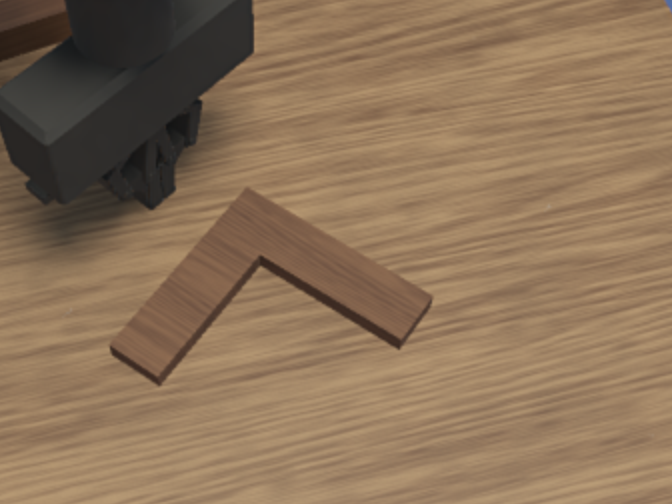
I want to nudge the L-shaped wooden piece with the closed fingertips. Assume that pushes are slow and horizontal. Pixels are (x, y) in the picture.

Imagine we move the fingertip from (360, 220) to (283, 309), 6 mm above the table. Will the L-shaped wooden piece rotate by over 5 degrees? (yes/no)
yes
